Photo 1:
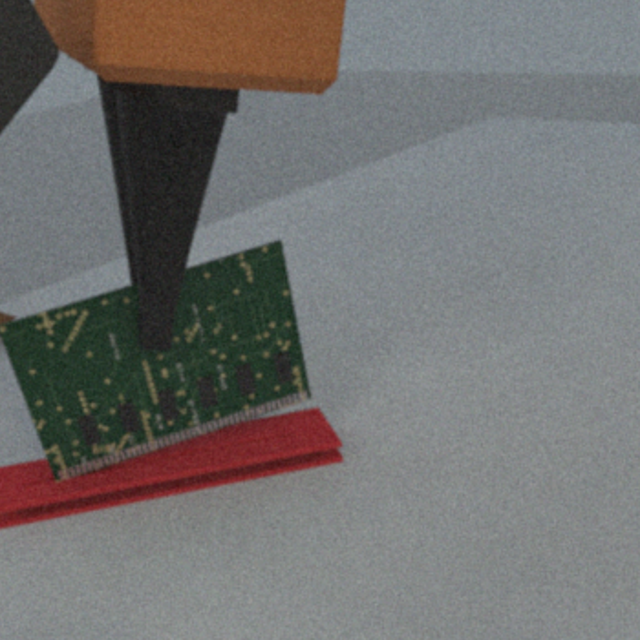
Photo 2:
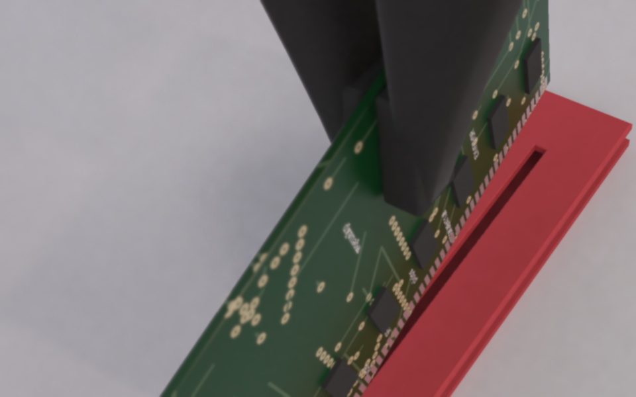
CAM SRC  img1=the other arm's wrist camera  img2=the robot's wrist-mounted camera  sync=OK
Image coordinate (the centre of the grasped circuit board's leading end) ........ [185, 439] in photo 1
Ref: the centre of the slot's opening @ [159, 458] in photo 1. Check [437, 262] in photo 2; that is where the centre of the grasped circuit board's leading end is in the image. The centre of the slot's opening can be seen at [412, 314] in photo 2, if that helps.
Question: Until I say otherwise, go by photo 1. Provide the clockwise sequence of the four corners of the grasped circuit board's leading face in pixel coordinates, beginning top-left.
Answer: [62, 478], [303, 399], [305, 400], [62, 480]
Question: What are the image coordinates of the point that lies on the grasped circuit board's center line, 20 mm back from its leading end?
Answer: [171, 389]
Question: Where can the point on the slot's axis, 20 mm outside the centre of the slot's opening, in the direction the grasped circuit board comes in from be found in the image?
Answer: [150, 407]
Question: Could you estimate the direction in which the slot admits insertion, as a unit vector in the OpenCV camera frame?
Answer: [0.10, 0.84, 0.53]
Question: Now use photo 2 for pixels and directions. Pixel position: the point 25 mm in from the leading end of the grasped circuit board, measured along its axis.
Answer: [415, 206]
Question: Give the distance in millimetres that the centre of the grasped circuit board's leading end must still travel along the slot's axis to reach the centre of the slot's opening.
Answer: 5.2 mm
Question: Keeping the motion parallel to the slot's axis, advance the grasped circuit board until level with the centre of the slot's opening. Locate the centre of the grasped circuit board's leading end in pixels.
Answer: [439, 274]
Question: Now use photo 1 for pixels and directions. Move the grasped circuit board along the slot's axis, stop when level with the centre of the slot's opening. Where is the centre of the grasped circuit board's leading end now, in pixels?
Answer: [188, 452]
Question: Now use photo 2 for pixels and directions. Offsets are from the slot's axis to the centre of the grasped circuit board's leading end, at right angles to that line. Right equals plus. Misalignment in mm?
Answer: 7.3 mm
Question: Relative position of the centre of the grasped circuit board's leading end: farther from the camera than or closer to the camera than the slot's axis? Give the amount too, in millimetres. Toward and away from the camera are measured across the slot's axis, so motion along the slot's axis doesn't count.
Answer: 7.1 mm farther
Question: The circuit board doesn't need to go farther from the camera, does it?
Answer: No, it doesn't.
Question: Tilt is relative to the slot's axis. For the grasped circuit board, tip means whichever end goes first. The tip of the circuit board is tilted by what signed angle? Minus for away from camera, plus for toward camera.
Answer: -5.1°
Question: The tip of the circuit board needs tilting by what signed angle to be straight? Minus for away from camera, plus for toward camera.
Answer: +5.1°
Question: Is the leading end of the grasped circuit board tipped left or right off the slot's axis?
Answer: Right
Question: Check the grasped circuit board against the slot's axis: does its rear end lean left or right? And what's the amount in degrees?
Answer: 3.7 deg left
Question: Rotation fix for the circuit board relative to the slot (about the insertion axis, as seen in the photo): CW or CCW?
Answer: CW
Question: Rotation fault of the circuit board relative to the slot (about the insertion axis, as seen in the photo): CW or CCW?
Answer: CCW
